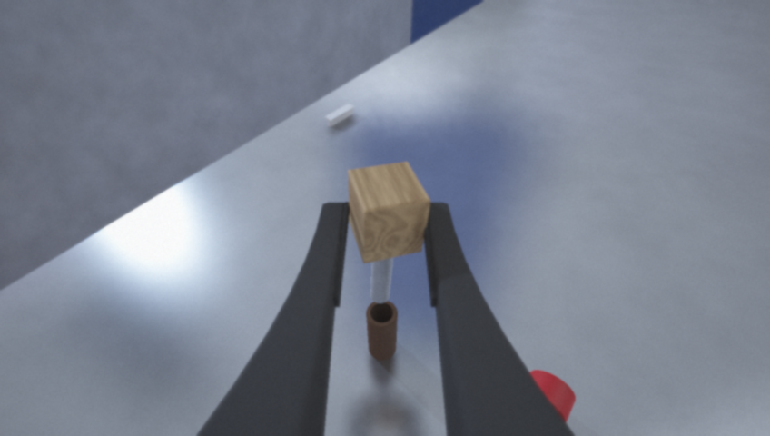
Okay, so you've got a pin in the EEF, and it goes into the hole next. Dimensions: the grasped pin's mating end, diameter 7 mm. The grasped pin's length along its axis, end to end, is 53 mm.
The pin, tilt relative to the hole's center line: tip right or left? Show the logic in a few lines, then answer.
Tip at (379, 296)
50 mm back along its center line: (387, 191)
If it were straight, that would be at (377, 190)
The difference has a component of 9.4 px right
At about 3.66 px/mm, that's 9.4 / 3.66 = 2.6 mm
Its top leans asin(2.6 / 50) = 3° that way, so its tip points left
So: left
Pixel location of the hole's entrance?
(381, 312)
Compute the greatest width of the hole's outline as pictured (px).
23 px
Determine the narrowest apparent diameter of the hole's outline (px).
20 px
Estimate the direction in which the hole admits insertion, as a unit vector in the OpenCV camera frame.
[0.00, 0.72, 0.69]
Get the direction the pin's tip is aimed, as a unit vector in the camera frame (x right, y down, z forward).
[-0.05, 0.72, 0.69]
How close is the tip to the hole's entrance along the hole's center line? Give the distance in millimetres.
11.2 mm
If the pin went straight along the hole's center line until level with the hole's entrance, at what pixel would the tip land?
(380, 312)
